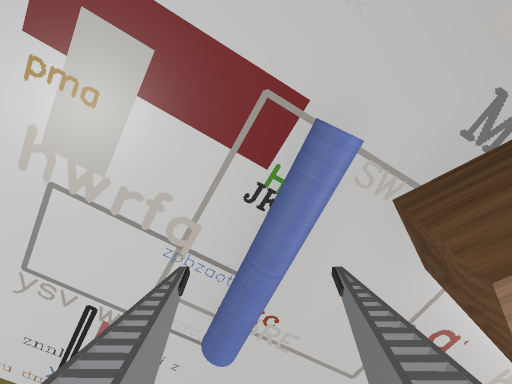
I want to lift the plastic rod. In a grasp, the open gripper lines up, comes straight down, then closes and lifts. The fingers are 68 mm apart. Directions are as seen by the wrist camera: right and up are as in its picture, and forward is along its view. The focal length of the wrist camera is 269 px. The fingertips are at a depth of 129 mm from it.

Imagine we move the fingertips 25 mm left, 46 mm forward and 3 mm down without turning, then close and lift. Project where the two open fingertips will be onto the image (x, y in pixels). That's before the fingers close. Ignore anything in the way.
(168, 253) and (273, 253)

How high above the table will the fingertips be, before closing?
8 mm

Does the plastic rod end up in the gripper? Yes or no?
No

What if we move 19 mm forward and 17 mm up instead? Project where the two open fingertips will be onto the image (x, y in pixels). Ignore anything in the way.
(198, 228) and (321, 228)

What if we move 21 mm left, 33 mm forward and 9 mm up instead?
(168, 239) and (281, 239)
